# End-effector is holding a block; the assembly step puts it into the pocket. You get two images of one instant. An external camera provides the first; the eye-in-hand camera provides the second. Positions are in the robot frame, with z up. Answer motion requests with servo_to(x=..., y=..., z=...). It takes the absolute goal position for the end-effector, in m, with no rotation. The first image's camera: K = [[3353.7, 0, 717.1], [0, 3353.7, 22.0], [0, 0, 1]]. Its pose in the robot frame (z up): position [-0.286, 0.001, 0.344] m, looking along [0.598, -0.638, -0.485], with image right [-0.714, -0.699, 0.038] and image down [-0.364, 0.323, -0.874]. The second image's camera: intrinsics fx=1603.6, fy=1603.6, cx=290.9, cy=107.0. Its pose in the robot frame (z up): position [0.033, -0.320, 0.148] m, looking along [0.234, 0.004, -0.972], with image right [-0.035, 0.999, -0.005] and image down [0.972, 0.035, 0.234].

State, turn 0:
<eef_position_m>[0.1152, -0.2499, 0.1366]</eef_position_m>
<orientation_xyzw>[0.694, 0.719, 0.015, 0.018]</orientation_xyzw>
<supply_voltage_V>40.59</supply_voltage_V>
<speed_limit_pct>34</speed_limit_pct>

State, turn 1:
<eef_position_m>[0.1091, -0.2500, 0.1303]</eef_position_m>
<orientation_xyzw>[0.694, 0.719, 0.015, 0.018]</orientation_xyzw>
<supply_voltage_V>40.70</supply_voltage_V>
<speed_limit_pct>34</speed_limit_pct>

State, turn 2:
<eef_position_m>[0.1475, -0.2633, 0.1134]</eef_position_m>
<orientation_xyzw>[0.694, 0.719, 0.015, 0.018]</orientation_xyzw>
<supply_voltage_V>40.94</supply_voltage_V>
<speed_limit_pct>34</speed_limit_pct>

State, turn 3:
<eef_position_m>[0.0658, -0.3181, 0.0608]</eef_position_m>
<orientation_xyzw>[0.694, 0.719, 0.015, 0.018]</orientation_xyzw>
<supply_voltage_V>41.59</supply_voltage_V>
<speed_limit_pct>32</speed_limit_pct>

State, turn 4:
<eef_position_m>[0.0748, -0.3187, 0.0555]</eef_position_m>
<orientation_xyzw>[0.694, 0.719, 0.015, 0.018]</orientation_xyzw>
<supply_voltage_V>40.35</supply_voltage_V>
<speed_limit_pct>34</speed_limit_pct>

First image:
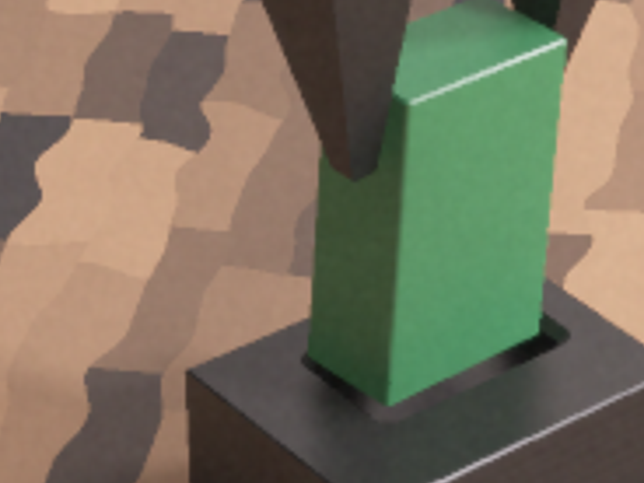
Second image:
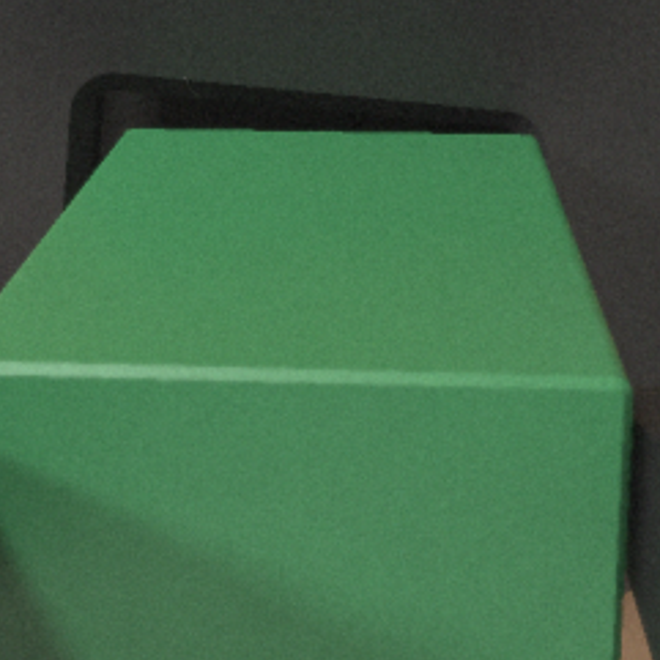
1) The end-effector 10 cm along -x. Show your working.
Now at [0.0748, -0.3187, 0.0555]
Move by [-0.1000, 0.0000, 0.0000]
x: 0.0748 - 0.1000 = -0.0252
y: -0.3187 + 0.0000 = -0.3187
z: 0.0555 + 0.0000 = 0.0555
Answer: servo_to(x=-0.0252, y=-0.3187, z=0.0555)
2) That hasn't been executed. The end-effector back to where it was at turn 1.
servo_to(x=0.1091, y=-0.2500, z=0.1303)
